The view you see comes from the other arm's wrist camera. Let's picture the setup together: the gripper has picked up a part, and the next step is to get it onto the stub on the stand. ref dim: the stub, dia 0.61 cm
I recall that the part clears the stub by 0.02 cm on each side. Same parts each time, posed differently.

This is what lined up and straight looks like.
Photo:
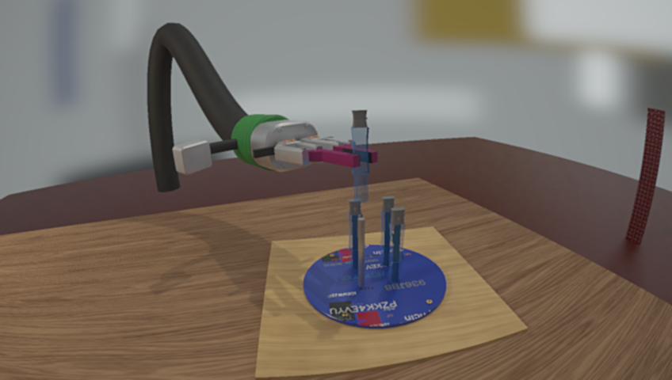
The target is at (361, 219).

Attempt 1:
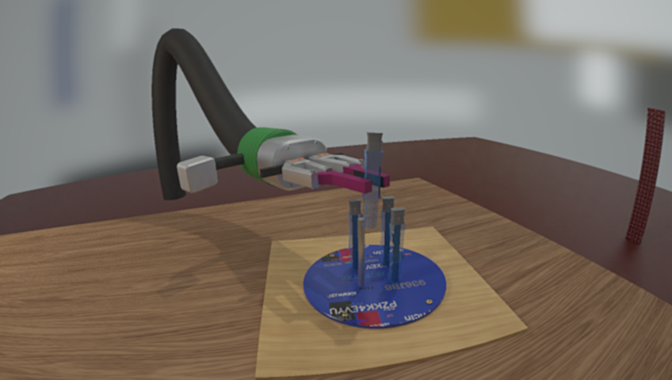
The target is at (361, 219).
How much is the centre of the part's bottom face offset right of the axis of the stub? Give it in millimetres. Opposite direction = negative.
7
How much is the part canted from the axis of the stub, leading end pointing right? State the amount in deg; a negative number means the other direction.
-3
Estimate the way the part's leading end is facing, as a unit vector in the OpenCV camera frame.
[-0.03, 0.96, 0.27]
